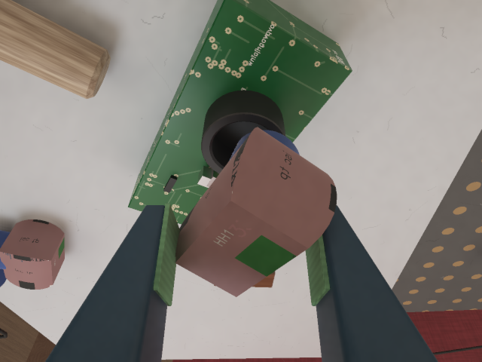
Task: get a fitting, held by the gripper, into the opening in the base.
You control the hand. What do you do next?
Tilt the fitting's rear end 14° to the right and 4° away from the viewer, pivoting on its tip. Move the fitting 8.4 mm to the left. Then guide it straight in.
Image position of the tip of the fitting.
(267, 157)
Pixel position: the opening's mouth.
(244, 149)
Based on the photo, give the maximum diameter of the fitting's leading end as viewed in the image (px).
63
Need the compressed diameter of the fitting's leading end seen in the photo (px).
50
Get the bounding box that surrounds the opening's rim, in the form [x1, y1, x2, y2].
[211, 123, 276, 173]
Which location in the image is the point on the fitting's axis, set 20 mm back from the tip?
(254, 195)
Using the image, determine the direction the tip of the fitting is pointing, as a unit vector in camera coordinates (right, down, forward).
[0.26, -0.64, 0.73]
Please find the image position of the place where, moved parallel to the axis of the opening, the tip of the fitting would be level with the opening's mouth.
(266, 148)
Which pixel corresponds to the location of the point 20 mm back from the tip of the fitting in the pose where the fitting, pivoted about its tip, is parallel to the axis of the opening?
(271, 199)
